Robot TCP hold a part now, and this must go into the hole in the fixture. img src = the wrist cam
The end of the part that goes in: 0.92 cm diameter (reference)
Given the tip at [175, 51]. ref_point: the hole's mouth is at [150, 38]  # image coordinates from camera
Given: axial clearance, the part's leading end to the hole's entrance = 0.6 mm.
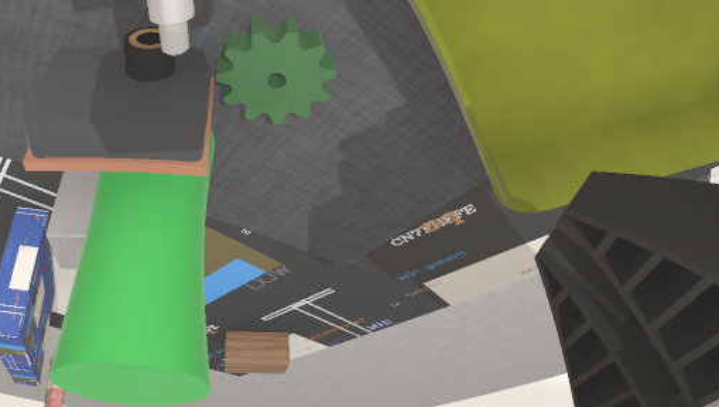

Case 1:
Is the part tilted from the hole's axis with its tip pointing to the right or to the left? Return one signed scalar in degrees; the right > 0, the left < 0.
7.9

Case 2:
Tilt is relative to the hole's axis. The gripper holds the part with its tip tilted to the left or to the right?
The tip is tilted to the right.

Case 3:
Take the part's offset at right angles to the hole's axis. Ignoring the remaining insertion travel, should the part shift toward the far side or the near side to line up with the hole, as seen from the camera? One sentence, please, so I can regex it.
It should shift toward the far side.

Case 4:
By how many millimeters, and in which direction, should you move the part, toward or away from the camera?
10 mm away from the camera

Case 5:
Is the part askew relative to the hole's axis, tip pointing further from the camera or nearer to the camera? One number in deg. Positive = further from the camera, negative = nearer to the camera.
-3.1

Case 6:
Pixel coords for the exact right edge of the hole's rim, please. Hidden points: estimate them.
[164, 38]

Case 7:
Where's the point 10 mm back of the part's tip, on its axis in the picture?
[173, 26]

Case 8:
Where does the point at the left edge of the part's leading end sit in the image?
[166, 52]

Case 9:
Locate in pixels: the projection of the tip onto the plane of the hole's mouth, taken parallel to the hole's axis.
[175, 52]

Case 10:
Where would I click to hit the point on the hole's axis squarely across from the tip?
[150, 36]

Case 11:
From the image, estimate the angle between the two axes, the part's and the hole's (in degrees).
8.5°

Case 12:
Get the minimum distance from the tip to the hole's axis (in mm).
14 mm
